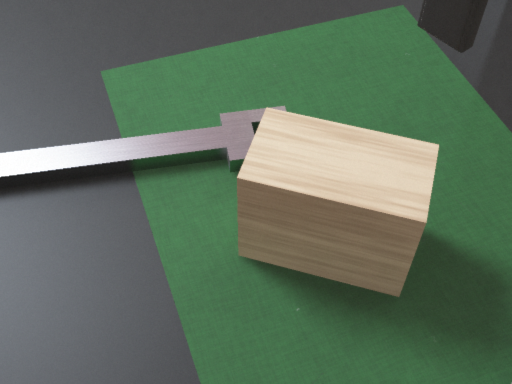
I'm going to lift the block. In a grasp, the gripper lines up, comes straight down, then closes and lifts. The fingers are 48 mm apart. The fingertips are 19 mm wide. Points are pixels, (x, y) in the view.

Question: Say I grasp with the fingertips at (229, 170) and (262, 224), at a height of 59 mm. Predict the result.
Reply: It slips out as the fingers close.
